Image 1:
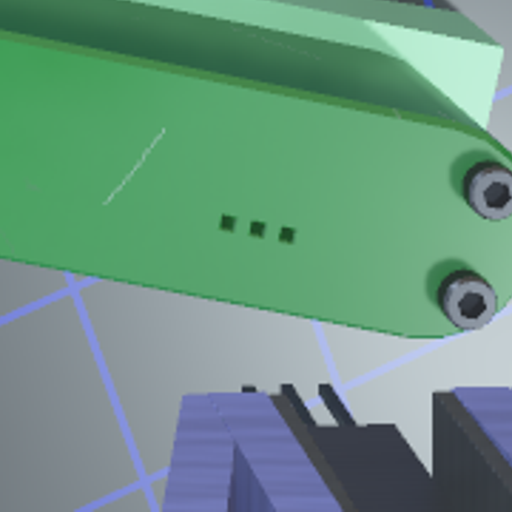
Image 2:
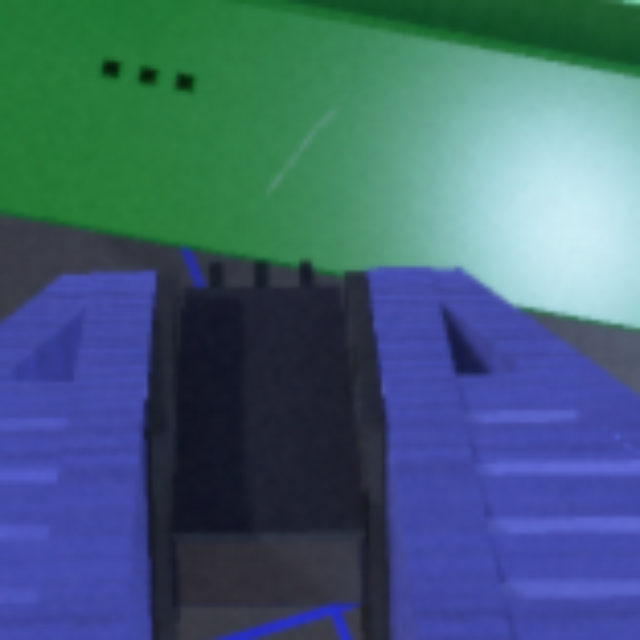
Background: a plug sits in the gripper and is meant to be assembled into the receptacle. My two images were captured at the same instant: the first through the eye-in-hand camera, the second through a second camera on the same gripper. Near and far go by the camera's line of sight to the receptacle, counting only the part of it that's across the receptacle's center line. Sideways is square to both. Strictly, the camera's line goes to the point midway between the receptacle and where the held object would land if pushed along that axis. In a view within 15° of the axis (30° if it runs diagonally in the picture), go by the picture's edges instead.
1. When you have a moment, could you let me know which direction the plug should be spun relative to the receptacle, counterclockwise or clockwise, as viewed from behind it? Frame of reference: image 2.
Clockwise
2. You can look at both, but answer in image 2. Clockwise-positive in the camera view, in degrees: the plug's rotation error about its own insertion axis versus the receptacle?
-12°
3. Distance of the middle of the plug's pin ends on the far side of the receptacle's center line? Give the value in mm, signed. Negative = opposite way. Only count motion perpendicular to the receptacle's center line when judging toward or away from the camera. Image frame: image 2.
2
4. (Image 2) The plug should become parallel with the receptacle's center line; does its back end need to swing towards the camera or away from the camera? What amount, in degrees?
0 degrees
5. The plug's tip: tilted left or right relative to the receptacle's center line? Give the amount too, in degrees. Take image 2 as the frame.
0 degrees
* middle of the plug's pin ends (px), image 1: (286, 389)
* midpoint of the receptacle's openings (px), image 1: (257, 229)
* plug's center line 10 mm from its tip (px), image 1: (352, 497)
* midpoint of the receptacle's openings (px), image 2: (148, 76)
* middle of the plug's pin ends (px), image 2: (261, 267)
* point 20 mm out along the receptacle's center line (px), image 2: (135, 198)
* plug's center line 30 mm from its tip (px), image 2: (268, 565)
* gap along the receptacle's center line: 24 mm
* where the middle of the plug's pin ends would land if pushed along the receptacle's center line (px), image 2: (257, 109)
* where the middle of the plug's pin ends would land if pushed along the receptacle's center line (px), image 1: (170, 201)
